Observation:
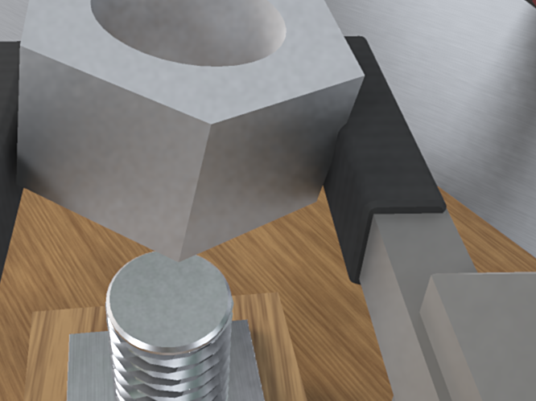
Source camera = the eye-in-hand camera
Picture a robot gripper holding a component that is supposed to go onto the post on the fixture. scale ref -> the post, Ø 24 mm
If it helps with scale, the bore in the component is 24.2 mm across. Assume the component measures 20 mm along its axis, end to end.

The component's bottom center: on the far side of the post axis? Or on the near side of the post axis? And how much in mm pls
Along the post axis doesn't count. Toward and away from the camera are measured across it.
near side, 6.4 mm
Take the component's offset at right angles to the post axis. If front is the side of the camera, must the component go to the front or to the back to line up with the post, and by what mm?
To the back, 6.4 mm.
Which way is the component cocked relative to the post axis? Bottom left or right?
left
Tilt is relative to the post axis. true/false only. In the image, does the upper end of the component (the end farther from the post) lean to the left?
false
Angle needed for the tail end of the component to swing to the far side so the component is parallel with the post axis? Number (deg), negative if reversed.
1
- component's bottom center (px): [165, 138]
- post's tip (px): [168, 295]
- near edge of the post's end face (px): [169, 347]
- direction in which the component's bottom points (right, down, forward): [-0.15, 0.81, 0.57]
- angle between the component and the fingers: 89°
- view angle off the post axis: 38°
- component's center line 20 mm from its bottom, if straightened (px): [162, 12]
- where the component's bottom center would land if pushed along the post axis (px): [169, 325]
